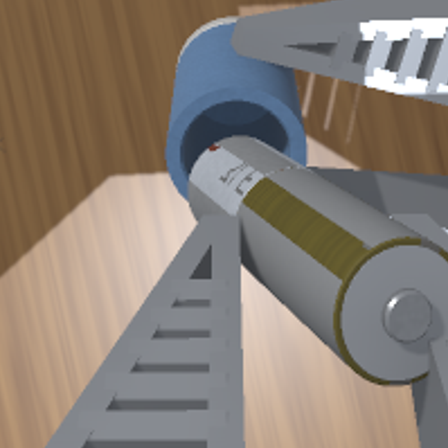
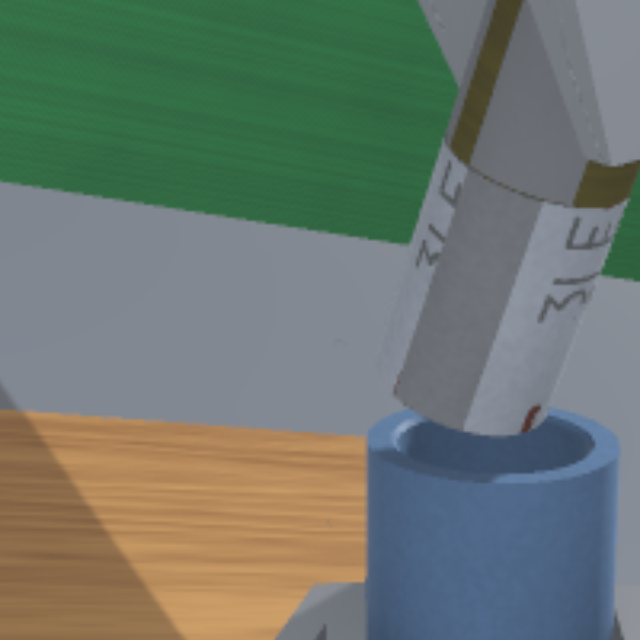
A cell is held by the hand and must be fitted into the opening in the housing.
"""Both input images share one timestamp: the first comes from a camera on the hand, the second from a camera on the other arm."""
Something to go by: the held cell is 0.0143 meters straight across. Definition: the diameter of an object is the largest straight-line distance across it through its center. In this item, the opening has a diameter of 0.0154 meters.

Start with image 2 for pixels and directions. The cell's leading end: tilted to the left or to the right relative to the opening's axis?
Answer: left
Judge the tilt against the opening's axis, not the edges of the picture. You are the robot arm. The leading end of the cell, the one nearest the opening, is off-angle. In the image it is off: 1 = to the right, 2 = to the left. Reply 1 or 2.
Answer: 2
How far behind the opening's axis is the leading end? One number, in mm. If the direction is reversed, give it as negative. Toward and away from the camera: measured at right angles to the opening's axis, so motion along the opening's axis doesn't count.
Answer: -0.9
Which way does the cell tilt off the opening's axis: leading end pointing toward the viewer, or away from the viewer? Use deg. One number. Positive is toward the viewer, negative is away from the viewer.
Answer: -14
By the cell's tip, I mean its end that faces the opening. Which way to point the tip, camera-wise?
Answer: Toward the camera.
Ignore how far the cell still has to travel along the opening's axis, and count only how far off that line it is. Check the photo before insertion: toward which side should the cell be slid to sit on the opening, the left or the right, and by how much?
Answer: The right, 2.7 mm
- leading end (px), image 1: (236, 187)
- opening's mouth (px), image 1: (236, 154)
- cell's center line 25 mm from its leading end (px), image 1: (304, 238)
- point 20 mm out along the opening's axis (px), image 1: (238, 220)
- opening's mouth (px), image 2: (492, 439)
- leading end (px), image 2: (460, 385)
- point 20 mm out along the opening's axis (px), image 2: (498, 192)
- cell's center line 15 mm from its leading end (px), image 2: (517, 220)
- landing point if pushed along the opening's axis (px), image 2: (459, 441)
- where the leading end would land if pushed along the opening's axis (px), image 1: (236, 173)
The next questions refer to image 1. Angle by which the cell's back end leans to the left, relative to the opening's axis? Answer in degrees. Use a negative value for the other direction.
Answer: -18
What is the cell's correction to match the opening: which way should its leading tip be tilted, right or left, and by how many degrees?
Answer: Right, 18 degrees
